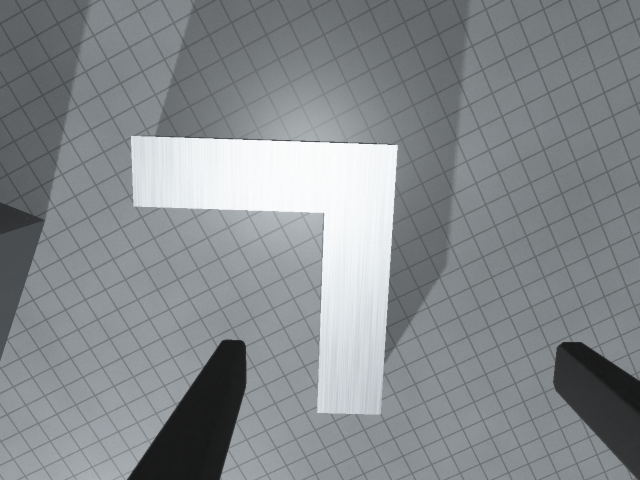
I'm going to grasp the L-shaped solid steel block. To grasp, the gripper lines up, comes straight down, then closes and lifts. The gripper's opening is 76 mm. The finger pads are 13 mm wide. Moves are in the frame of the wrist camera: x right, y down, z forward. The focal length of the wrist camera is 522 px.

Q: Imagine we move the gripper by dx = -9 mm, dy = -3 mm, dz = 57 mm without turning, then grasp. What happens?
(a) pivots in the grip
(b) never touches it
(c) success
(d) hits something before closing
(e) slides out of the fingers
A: b

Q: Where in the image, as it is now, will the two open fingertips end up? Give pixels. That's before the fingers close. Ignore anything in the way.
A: (243, 318) and (458, 319)
